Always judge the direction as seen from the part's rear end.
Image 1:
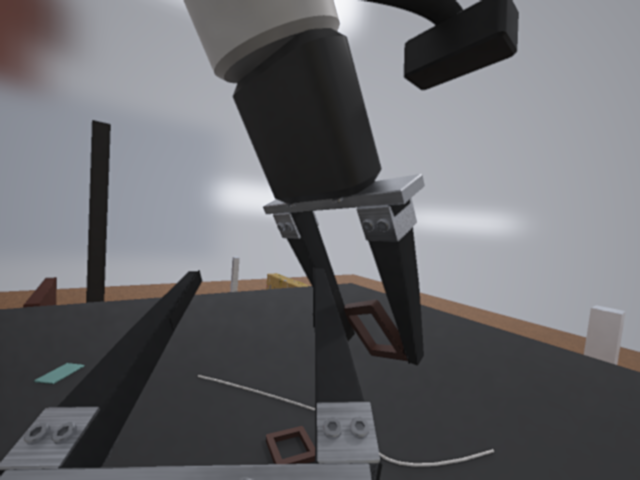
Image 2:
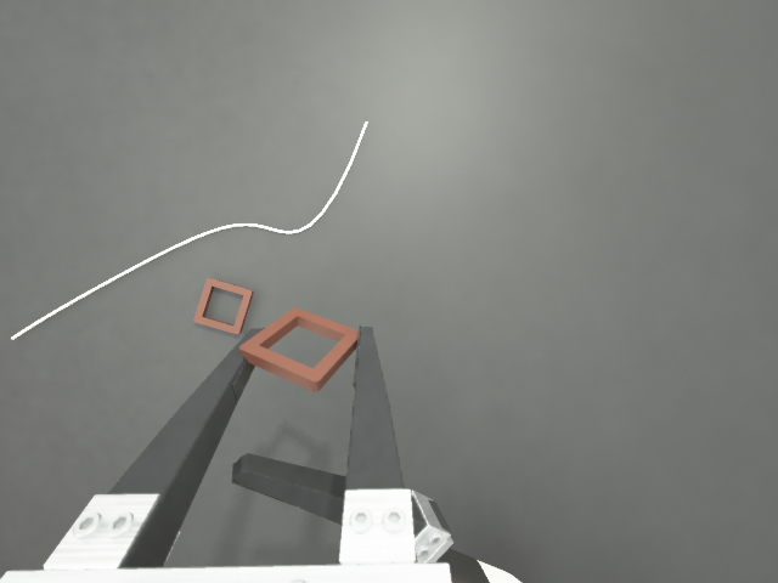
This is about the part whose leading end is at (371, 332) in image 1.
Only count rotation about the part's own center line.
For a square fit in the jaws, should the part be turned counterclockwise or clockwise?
Counterclockwise
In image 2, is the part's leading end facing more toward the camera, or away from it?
Away
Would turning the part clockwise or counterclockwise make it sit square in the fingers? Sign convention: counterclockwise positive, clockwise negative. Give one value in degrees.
24
